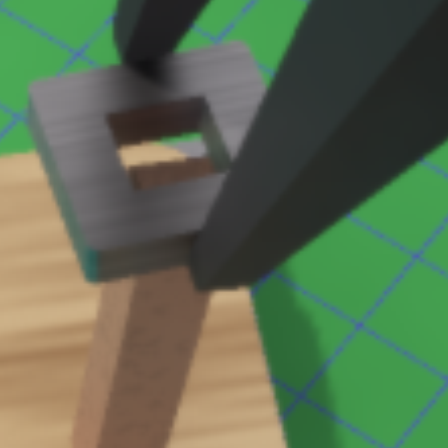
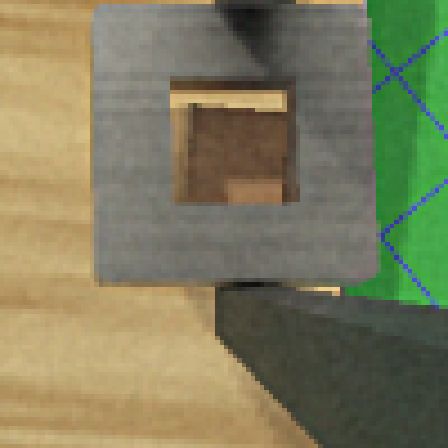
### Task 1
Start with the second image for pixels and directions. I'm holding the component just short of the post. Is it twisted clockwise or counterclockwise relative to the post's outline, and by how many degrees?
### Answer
Counterclockwise, 5 degrees.
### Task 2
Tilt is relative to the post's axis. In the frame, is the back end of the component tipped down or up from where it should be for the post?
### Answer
up
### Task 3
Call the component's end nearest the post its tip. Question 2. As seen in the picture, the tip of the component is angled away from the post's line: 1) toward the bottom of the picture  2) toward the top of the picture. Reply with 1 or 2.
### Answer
1
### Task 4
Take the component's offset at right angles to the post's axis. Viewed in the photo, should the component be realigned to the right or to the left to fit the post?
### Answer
Right
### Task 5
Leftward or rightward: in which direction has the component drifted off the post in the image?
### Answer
Leftward
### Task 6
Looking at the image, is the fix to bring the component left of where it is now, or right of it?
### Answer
The fix is to bring it right.
